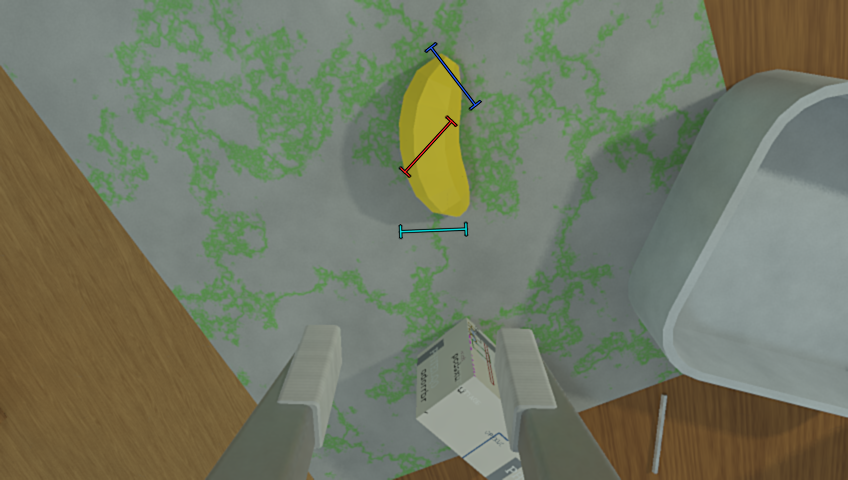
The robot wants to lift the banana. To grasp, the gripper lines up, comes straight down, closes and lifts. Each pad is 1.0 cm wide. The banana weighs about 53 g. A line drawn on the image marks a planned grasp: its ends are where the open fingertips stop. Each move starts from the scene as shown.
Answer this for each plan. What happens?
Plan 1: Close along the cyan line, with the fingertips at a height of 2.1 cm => The fingers miss it, and close on air.
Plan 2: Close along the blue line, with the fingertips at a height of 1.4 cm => It slips out of the fingers as they lift.
